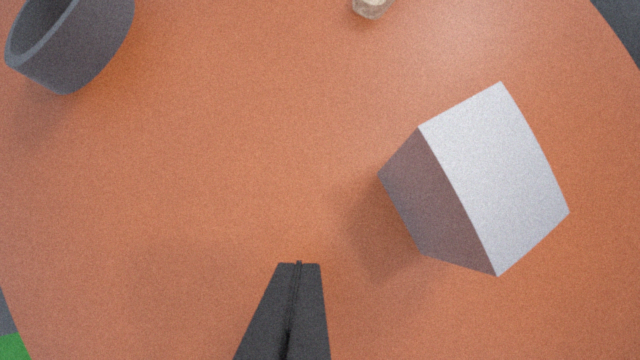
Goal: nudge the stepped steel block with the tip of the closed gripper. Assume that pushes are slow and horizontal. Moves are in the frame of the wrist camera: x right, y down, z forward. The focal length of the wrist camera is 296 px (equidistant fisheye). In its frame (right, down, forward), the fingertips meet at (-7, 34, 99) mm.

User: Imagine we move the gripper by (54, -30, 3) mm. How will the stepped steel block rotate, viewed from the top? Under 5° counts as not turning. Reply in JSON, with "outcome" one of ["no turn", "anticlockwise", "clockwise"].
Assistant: {"outcome": "no turn"}

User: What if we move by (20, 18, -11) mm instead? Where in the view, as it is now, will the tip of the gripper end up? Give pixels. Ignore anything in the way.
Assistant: (358, 335)
